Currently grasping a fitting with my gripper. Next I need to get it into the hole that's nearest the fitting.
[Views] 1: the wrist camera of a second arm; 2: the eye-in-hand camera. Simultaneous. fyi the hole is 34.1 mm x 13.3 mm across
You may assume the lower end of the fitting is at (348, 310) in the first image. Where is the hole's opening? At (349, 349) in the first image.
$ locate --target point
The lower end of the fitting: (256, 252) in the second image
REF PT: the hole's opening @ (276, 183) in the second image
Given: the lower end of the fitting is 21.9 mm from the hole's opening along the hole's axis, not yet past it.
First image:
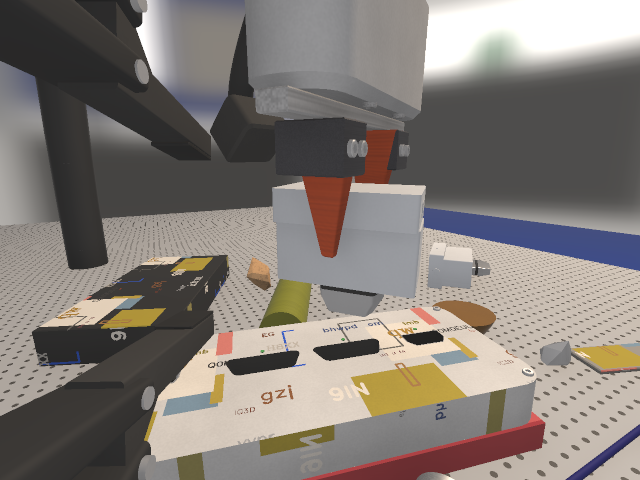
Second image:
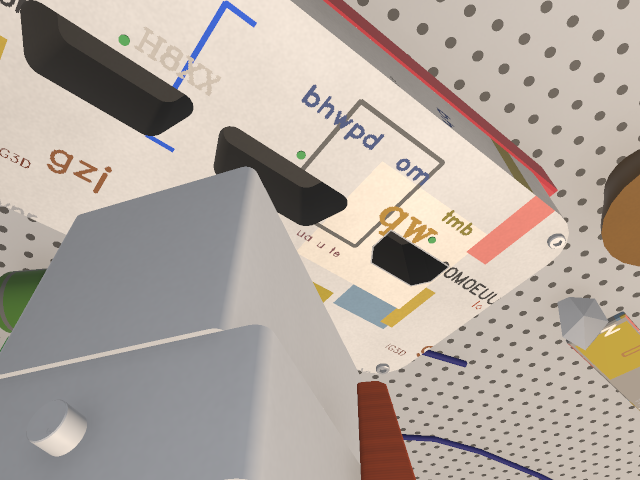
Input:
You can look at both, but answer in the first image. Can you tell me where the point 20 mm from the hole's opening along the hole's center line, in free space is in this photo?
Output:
(349, 311)

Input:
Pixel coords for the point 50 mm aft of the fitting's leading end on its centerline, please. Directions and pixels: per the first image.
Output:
(351, 202)

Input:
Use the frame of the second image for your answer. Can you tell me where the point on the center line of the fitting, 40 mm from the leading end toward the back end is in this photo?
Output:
(228, 453)

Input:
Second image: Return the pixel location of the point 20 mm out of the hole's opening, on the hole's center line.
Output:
(272, 239)

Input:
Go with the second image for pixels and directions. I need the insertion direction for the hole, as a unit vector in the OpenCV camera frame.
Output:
[-0.02, -0.64, 0.77]

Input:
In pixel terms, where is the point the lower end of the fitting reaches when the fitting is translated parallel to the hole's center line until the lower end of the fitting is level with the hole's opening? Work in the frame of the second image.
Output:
(263, 189)

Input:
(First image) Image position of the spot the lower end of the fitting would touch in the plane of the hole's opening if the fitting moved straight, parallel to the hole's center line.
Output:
(348, 353)

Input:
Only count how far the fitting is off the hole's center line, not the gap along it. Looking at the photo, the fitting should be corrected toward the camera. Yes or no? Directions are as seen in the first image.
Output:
No

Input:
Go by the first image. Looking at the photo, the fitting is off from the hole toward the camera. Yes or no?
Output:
Yes

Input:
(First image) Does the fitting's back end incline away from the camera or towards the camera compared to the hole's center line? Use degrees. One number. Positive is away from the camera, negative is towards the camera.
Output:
-3

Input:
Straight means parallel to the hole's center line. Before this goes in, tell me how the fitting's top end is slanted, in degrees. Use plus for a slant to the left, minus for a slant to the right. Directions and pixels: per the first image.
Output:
-2°

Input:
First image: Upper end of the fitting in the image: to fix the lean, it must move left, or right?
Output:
left

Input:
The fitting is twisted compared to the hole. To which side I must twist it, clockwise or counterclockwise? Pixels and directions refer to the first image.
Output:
Counterclockwise

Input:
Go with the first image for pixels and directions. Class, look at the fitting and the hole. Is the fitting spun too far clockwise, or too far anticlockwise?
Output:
clockwise

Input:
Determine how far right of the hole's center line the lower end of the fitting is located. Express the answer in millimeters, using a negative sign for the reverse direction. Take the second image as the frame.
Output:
-3

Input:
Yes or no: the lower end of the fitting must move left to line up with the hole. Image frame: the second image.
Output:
no
